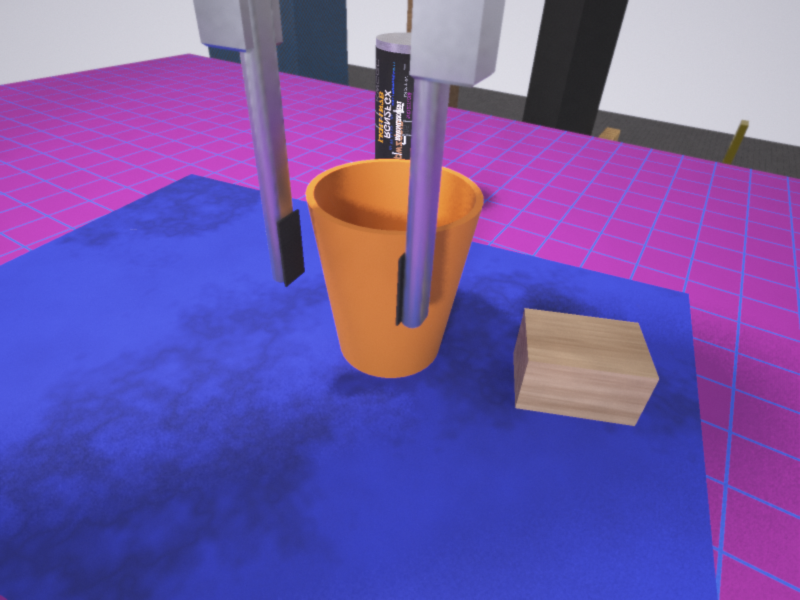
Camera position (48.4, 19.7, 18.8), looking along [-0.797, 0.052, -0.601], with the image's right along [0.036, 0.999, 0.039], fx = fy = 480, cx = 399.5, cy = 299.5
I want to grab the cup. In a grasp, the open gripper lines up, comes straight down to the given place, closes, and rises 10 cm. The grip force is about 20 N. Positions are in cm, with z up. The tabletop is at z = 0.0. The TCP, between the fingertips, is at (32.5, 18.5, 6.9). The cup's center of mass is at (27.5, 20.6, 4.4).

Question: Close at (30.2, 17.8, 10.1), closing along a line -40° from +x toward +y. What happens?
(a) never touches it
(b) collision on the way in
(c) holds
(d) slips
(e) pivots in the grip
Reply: a
